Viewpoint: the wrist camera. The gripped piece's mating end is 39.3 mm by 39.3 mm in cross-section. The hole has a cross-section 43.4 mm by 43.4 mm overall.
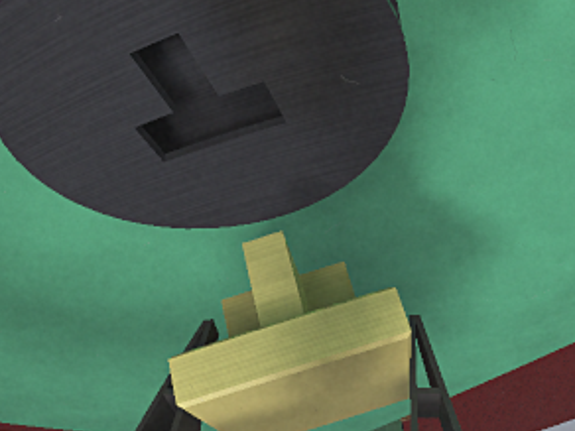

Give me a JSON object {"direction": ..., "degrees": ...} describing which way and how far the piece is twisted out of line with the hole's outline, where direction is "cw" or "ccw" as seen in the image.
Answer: {"direction": "cw", "degrees": 10}

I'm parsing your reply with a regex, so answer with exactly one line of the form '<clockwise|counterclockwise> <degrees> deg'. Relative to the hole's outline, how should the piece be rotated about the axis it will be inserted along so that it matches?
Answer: counterclockwise 10 deg

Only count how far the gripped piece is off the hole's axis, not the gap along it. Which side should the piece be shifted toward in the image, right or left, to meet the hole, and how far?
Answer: Left, 29 mm

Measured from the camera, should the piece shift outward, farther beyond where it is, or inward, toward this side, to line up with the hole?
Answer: Inward

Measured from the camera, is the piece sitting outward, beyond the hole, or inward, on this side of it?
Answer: Outward

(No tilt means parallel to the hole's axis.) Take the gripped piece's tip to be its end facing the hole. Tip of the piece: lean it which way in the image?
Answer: Right

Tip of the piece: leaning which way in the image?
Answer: Left

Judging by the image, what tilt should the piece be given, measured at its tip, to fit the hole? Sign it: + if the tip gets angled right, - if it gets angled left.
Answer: 11°
